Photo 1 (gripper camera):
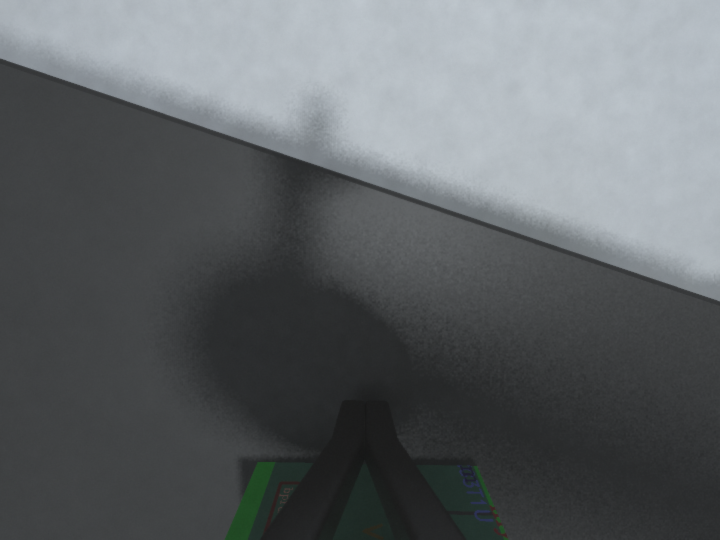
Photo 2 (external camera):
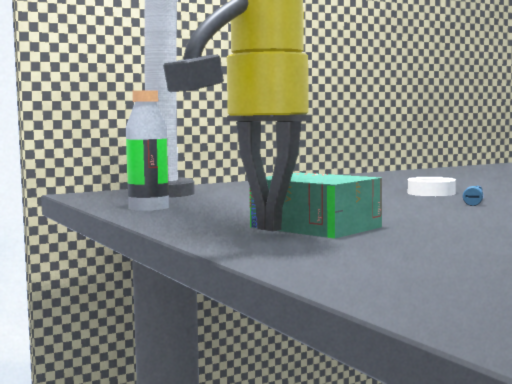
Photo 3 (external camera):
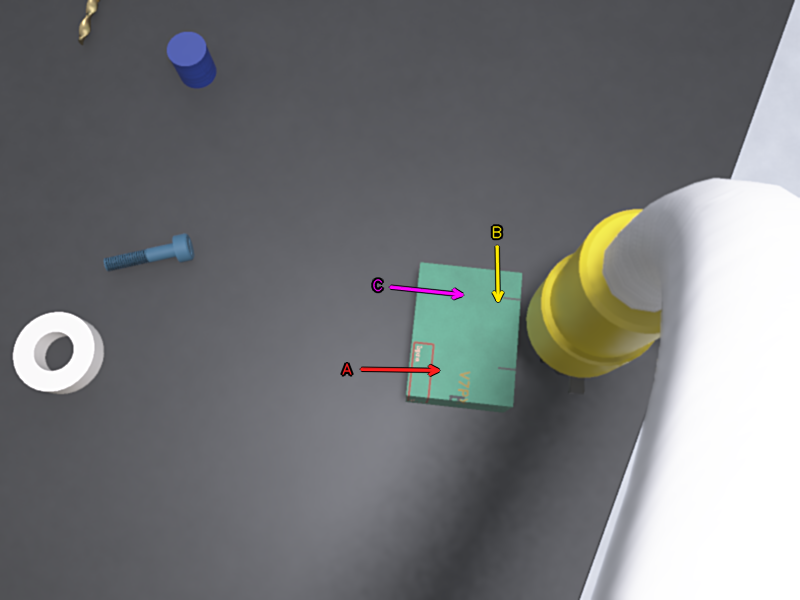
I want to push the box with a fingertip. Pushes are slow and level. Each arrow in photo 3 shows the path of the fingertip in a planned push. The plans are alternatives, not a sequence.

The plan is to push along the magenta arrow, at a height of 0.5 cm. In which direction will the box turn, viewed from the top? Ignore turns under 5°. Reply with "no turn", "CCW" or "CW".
CW

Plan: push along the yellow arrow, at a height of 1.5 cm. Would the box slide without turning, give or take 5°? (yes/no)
no
